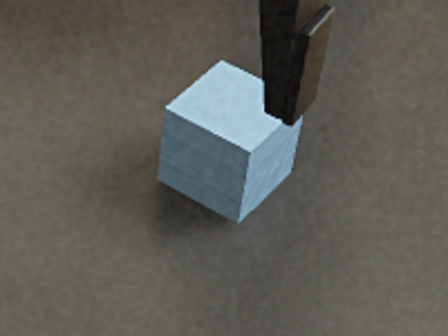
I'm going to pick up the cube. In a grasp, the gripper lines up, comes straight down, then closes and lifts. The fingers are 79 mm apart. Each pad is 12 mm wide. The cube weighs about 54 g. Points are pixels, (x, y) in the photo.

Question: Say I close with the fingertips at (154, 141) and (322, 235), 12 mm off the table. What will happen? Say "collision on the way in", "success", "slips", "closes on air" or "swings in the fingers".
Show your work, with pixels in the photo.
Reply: Way in: clear.
The fingers overlap it by 27 mm from their tips.
Width at the pads: 39 mm
Once gripped, the pads press on it head-on.
Weight: about 54 g
Center of mass: (229, 141), 13 mm horizontally from the middle of where it's gripped
The pads can hold that.
Answer: success
